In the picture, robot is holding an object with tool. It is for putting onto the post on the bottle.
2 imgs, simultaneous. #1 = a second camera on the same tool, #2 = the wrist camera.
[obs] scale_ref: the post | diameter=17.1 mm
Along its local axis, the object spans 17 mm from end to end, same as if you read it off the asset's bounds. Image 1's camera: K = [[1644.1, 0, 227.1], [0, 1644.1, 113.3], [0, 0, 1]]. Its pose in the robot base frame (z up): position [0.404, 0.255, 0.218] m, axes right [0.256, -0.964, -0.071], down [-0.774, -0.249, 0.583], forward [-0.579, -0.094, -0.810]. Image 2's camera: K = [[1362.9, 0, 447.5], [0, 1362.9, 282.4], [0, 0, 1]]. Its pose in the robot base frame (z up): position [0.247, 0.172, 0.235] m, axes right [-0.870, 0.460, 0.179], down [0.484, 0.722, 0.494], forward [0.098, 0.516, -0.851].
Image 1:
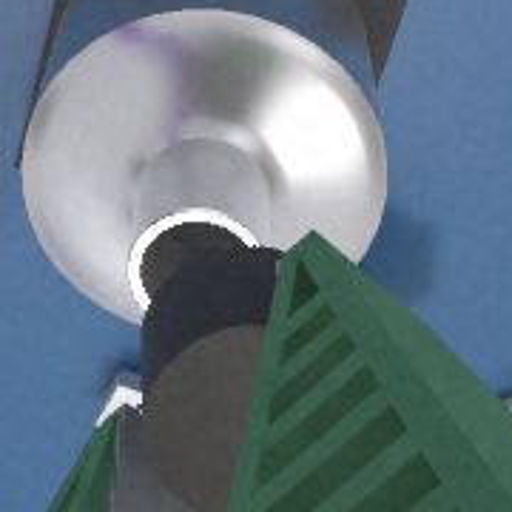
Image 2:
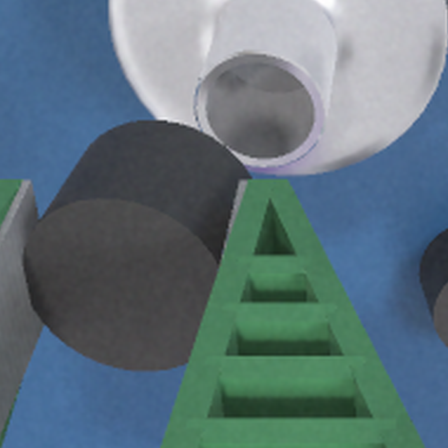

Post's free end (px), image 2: (260, 111)
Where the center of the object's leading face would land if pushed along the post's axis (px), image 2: (198, 108)
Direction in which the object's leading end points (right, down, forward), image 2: [0.10, -0.56, 0.82]
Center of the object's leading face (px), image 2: (169, 203)
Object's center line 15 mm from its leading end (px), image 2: (130, 277)
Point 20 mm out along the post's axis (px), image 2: (241, 194)
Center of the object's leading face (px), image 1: (244, 338)
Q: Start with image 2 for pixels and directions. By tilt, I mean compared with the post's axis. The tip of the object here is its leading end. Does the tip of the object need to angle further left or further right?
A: Further left
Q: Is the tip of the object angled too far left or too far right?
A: Too far right
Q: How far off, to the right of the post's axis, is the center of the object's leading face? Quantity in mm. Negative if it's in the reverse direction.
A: -8
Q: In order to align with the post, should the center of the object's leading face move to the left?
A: No
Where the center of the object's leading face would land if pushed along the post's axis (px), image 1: (246, 233)
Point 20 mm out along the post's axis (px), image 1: (191, 366)
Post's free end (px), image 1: (197, 272)
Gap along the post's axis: 23 mm
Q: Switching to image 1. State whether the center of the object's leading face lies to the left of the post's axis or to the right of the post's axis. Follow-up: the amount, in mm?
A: Right, 6 mm
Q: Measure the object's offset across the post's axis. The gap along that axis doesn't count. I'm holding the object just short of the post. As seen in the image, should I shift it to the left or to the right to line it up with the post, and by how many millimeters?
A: To the left, 6 mm
